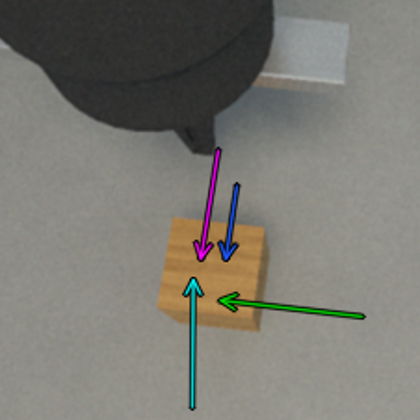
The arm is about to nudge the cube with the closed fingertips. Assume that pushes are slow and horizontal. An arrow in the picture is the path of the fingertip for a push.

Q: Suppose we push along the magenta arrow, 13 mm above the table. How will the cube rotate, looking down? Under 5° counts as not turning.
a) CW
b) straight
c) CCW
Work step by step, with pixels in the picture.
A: The push goes from (218, 150) to (201, 258).
In the picture, it goes mostly down.
The center of mass is at (218, 278).
The push's line passes left of the center of mass.
Pushing down, left of the center of mass, turns it counterclockwise.
Answer: c
